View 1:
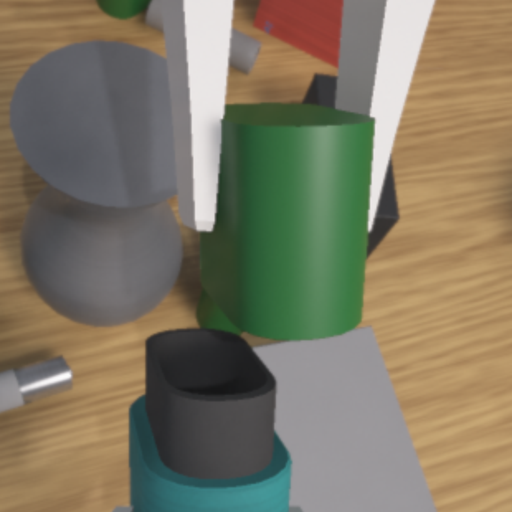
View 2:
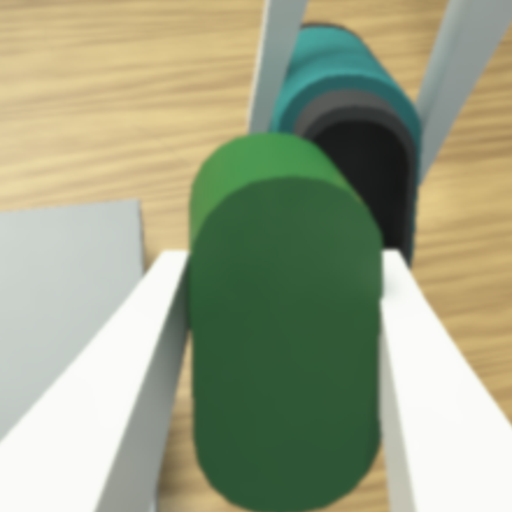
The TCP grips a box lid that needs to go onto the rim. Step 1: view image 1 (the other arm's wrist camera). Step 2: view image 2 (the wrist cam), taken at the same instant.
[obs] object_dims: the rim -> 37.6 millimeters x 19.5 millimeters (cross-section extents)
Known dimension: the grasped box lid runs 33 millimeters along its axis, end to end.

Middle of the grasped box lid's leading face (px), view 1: (275, 298)
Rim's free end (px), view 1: (206, 359)
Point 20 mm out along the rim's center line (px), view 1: (208, 248)
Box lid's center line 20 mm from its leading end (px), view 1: (277, 189)
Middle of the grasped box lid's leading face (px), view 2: (266, 267)
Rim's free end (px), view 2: (352, 220)
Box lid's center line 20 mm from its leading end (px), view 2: (278, 312)
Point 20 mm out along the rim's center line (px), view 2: (367, 264)
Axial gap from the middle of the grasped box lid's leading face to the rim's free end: 10 mm
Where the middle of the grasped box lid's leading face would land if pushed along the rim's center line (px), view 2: (265, 246)
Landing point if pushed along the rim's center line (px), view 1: (273, 347)
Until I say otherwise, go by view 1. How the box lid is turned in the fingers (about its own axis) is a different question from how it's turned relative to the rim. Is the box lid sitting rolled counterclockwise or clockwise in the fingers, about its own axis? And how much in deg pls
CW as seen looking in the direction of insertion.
Counterclockwise, 1 degree
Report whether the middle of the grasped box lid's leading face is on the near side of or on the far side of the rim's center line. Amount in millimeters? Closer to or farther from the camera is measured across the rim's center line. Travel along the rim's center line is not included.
Far side, 8 mm
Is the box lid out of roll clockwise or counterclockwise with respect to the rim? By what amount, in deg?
Counterclockwise, 3 degrees
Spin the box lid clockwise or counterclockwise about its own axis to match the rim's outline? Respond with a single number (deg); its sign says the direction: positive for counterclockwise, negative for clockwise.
-3
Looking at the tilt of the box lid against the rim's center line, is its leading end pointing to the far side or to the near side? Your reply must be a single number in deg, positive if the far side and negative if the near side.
5
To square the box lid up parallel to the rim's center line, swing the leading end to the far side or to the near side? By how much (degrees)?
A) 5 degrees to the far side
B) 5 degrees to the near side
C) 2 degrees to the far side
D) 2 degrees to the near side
B
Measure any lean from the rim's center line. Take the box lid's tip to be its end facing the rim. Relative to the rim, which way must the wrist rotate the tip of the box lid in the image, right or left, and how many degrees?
Left, 2 degrees
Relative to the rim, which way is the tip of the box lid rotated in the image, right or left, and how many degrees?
Right, 2 degrees
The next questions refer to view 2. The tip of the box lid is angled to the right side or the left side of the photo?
It is angled to the left side.
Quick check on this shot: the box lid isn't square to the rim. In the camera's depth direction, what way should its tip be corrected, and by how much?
Toward the camera, 3°
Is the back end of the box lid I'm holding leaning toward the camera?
Yes.
